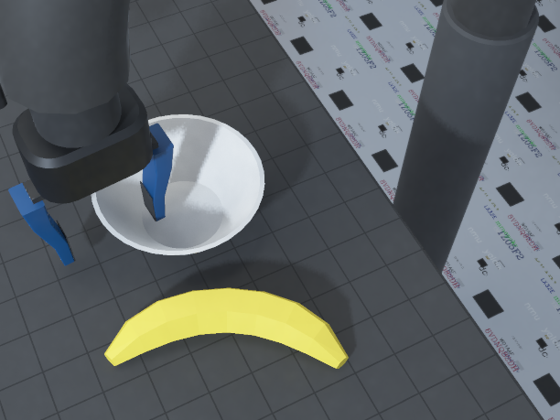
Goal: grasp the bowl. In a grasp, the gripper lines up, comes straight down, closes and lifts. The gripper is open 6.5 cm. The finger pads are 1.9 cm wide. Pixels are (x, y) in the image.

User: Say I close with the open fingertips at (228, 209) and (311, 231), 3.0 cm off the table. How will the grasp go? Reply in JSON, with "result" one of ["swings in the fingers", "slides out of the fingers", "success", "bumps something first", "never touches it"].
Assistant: {"result": "swings in the fingers"}
